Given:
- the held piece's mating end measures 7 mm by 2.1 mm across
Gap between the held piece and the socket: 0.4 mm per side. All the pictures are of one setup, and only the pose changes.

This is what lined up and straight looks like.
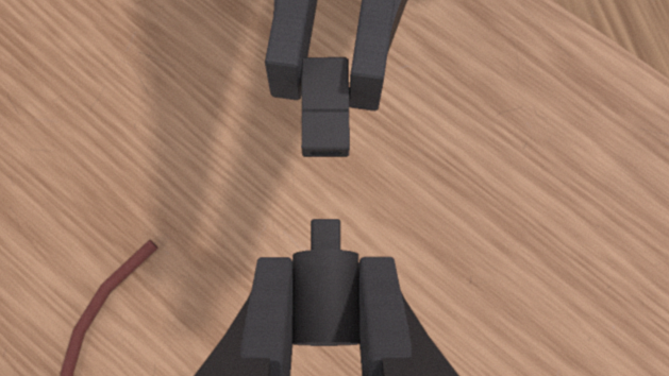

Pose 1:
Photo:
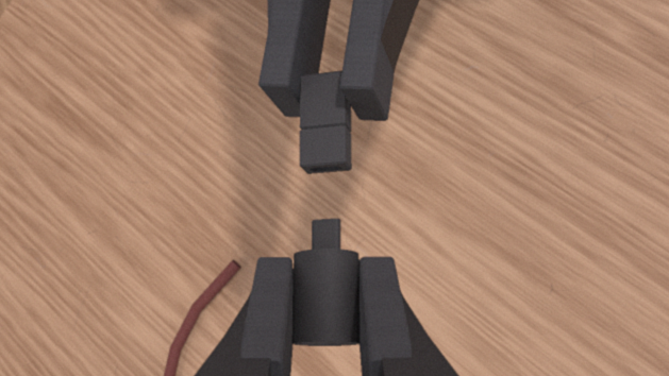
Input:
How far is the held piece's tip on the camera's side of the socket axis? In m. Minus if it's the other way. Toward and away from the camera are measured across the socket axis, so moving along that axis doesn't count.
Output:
0.0000

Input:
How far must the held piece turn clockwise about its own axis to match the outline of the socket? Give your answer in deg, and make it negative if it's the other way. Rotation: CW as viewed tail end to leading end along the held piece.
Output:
0

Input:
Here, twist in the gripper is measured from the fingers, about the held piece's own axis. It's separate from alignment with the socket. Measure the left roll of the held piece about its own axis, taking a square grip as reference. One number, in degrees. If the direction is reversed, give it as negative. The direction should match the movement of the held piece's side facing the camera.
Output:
15

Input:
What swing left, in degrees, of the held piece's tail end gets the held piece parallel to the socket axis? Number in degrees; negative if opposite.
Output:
0

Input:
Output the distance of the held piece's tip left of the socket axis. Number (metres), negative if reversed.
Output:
-0.0001

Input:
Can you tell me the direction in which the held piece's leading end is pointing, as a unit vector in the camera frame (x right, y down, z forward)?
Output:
[0.00, -0.96, 0.29]

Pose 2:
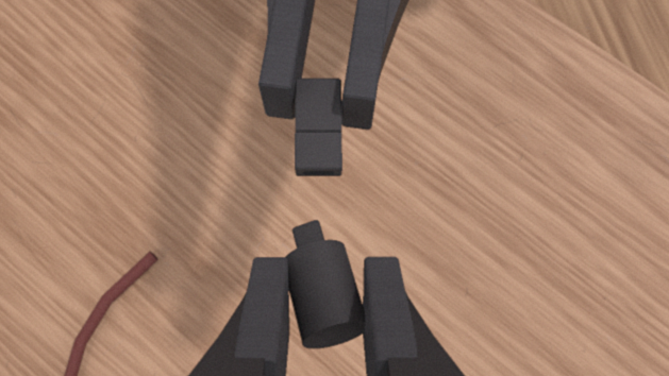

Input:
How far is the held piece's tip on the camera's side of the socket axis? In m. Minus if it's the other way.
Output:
-0.0006

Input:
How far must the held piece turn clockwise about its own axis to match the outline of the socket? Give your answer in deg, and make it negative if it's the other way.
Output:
12

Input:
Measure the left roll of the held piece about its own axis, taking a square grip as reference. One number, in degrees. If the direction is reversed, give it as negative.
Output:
14

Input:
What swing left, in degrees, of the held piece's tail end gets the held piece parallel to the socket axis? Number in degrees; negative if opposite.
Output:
14

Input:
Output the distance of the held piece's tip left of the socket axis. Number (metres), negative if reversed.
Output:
0.0031

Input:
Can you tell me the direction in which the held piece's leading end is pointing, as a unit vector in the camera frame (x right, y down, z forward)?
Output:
[-0.25, -0.82, 0.51]

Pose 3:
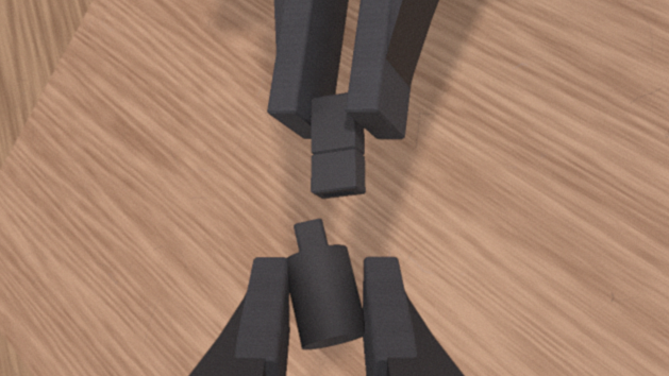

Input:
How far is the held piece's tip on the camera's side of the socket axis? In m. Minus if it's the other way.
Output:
-0.0028

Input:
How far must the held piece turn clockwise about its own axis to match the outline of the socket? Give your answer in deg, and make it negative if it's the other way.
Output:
-24

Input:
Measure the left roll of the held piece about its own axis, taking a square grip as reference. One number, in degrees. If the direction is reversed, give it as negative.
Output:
1

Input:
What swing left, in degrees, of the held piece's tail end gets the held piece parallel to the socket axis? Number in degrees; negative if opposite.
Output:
13

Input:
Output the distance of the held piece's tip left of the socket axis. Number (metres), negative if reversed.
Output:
0.0072

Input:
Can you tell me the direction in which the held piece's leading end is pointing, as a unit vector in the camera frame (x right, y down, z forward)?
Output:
[-0.23, -0.91, 0.35]

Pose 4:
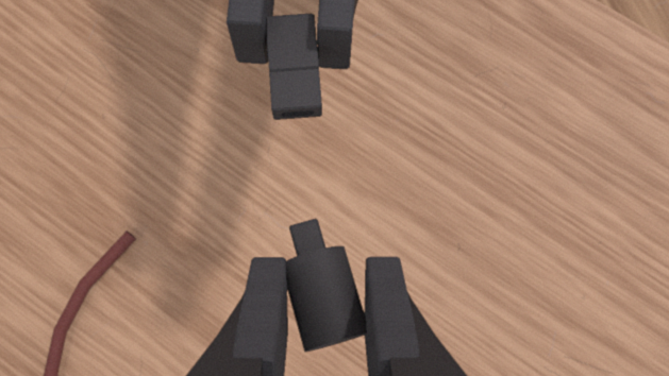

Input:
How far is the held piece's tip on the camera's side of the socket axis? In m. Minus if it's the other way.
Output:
-0.0094

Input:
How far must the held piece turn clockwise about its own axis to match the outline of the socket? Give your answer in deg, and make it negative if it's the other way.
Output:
0

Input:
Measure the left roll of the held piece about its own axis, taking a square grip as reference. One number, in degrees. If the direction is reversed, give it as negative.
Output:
0

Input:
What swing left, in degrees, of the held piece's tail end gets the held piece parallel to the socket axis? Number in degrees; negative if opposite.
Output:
12

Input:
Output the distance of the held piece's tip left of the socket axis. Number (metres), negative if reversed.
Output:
0.0005

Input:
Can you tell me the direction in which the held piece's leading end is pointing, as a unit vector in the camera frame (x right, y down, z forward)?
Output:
[-0.28, -0.92, 0.26]

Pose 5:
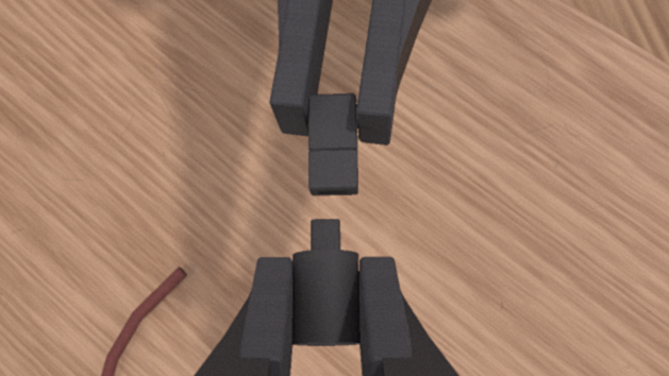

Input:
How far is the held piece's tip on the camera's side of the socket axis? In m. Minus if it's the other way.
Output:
0.0000

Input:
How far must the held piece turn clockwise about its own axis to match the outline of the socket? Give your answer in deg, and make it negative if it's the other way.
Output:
-2

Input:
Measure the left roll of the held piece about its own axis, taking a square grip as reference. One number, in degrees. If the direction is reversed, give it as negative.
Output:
3

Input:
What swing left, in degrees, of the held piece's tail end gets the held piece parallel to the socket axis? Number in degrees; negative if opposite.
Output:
0

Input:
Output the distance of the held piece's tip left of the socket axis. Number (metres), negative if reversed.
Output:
0.0020

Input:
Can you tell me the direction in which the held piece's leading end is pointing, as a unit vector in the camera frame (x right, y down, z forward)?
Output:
[-0.01, -0.96, 0.28]

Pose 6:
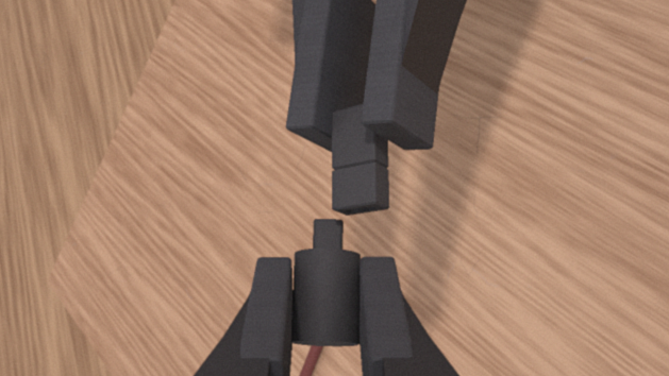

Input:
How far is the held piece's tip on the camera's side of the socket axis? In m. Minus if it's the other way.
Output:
-0.0082

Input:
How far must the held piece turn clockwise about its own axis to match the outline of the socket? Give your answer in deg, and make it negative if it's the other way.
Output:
-34

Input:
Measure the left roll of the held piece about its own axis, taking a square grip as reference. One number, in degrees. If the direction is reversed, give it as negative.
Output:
0

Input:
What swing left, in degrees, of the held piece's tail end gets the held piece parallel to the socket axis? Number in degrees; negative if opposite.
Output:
-1

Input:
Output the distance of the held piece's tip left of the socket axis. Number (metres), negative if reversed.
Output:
0.0073

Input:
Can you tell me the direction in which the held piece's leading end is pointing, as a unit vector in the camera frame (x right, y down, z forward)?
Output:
[0.03, -0.95, 0.30]

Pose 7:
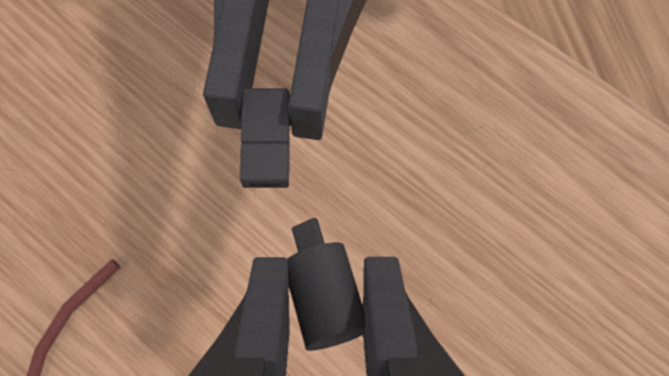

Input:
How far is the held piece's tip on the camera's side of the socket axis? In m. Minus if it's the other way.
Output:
0.0010

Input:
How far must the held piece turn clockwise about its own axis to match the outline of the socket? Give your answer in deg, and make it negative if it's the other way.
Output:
26

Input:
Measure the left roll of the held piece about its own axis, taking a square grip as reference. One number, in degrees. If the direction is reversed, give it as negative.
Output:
27

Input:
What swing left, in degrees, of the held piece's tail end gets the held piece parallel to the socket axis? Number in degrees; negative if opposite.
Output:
15

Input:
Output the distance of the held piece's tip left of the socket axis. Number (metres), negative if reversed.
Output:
-0.0094

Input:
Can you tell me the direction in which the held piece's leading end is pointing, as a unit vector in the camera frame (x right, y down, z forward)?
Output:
[-0.27, -0.89, 0.37]
